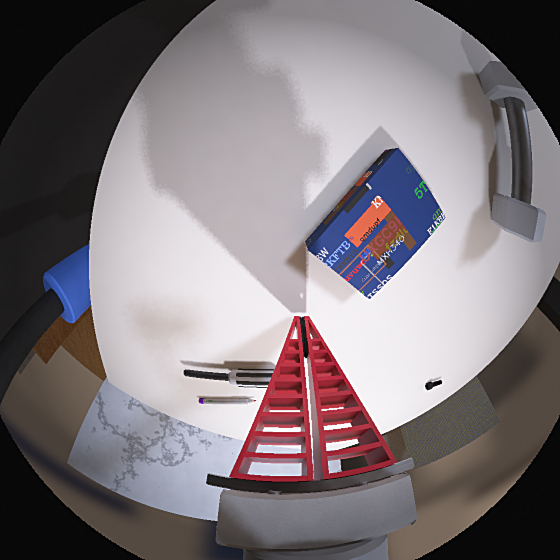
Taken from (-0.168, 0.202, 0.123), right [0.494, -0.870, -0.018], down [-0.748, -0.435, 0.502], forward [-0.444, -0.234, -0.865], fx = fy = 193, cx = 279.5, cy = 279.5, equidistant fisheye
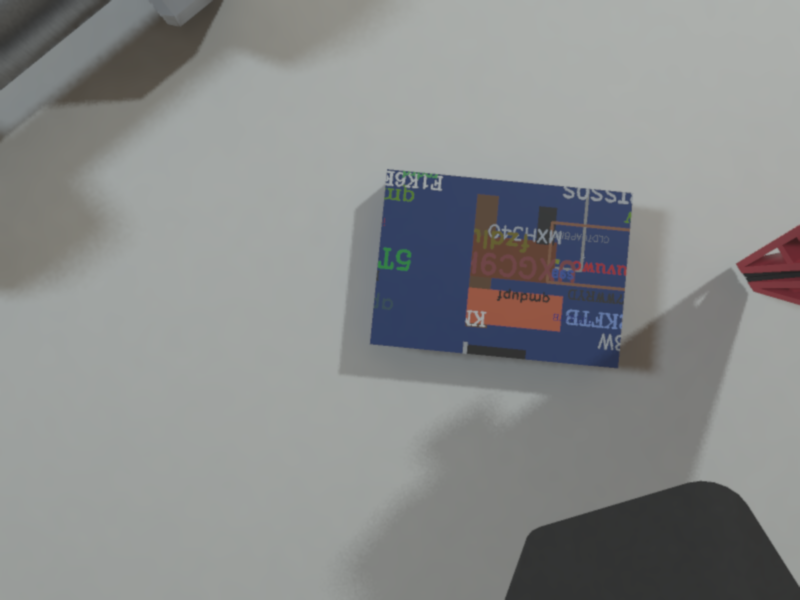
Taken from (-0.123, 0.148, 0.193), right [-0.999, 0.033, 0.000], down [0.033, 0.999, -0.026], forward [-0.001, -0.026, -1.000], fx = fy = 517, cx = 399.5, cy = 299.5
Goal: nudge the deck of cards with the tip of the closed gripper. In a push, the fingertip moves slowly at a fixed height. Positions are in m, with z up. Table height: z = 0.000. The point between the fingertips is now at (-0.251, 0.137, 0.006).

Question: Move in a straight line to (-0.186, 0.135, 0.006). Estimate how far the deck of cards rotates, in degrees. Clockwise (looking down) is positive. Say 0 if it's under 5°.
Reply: 0

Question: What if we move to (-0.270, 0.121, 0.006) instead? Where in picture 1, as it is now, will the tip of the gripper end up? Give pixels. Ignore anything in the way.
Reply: (305, 339)

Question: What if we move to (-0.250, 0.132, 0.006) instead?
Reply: (307, 320)

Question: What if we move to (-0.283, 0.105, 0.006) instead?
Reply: (310, 352)
